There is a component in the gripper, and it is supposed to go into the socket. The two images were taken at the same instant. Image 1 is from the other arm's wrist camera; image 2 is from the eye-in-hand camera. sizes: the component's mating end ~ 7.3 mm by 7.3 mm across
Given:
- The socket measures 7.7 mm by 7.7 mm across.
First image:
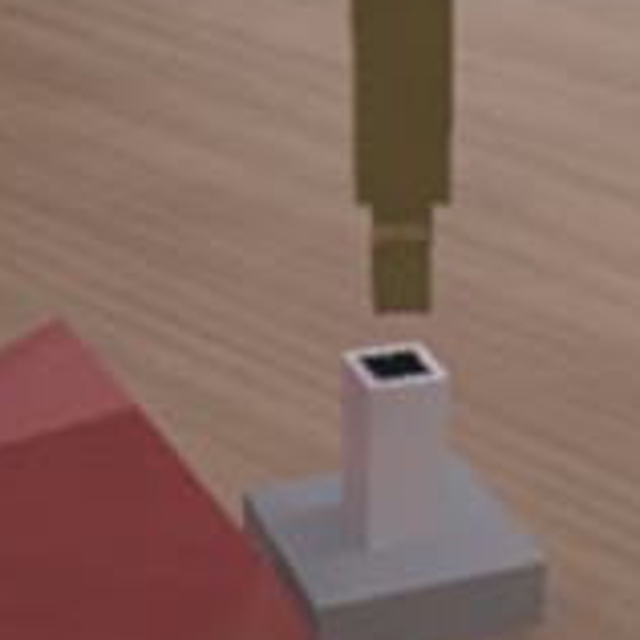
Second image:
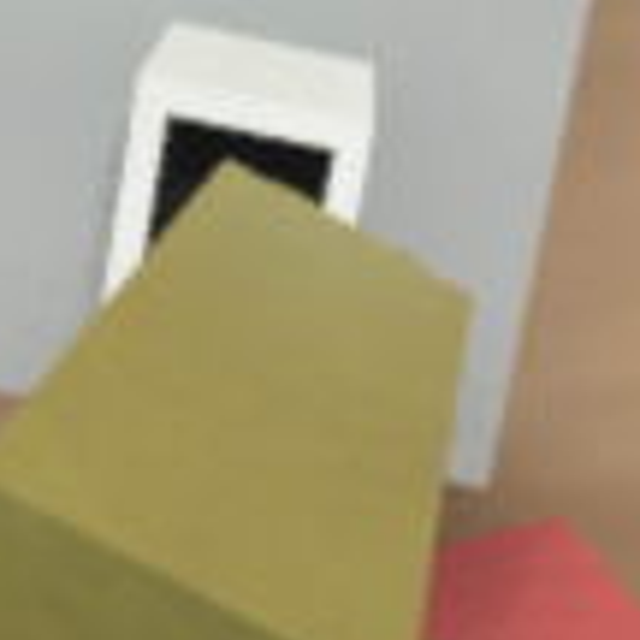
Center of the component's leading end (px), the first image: (400, 304)
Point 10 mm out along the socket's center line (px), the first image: (396, 296)
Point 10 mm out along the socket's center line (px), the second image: (226, 252)
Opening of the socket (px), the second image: (236, 216)
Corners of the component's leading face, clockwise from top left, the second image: (276, 179), (424, 262), (347, 405), (201, 326)
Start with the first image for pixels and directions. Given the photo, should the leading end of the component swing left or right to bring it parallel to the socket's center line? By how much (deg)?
1 degree left
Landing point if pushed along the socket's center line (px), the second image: (316, 253)
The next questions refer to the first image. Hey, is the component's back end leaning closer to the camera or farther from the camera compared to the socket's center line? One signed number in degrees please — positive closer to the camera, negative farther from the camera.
-3
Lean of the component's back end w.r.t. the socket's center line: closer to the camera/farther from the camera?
Farther
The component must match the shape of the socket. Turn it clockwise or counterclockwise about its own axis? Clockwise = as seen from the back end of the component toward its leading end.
Counterclockwise
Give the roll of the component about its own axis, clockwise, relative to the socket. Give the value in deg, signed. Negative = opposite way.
+17
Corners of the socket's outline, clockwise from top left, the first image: (357, 356), (411, 349), (433, 373), (377, 381)
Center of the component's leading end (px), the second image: (312, 294)
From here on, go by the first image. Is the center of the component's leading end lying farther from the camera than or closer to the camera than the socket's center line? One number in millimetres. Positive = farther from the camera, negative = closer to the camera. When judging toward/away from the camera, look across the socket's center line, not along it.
-4.1
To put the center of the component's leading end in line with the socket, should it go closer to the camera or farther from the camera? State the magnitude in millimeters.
4.1 mm farther
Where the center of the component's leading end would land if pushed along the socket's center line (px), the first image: (399, 378)
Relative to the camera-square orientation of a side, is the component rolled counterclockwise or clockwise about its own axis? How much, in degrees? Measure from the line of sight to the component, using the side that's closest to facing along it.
Can't tell exactly from this view: probably between 8 degrees clockwise and 25 degrees counterclockwise. I'd look again from closer, or from another side.
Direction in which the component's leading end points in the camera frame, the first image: [-0.08, 0.90, 0.43]
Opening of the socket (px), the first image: (395, 365)
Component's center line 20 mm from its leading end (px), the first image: (400, 152)
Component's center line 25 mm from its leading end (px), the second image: (258, 410)
